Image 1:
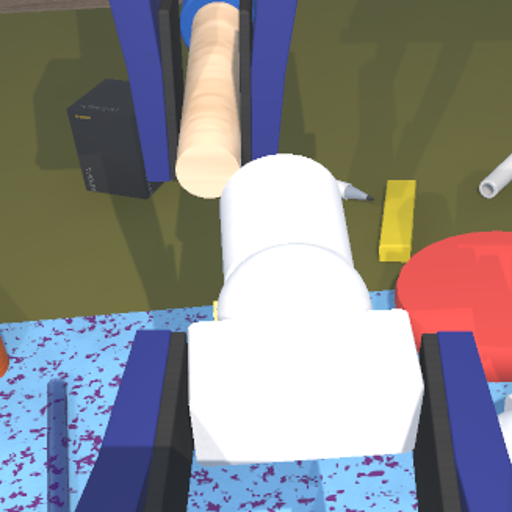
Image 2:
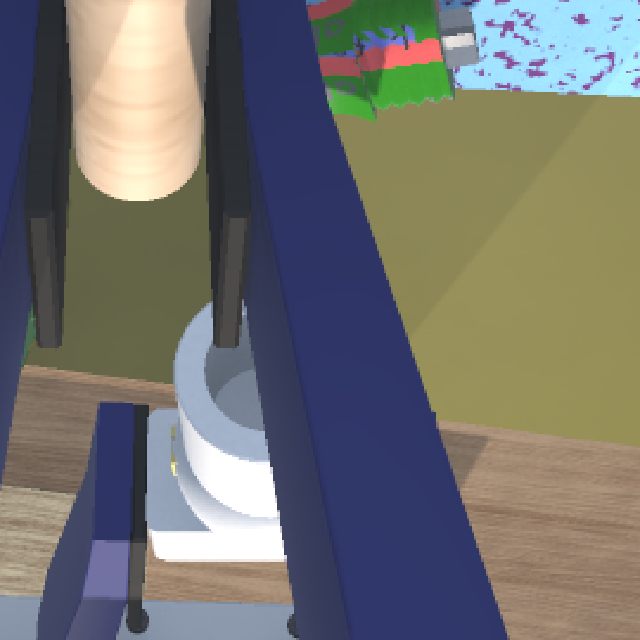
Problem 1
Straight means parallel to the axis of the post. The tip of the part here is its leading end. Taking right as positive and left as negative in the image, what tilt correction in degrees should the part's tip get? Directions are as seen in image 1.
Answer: 5°

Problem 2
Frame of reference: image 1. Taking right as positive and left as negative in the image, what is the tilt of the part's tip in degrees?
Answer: -5°

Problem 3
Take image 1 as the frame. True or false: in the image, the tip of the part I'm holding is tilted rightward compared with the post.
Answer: False

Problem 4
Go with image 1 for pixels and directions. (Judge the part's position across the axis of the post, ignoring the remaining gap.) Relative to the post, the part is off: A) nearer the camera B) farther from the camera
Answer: A

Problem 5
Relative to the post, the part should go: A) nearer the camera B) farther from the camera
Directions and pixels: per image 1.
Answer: B

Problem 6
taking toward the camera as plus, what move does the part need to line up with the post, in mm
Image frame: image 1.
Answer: -15 mm

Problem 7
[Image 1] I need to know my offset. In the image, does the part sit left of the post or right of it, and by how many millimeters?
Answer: Right of it, 15 mm

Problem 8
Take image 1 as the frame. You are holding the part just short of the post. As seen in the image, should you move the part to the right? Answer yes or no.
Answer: No
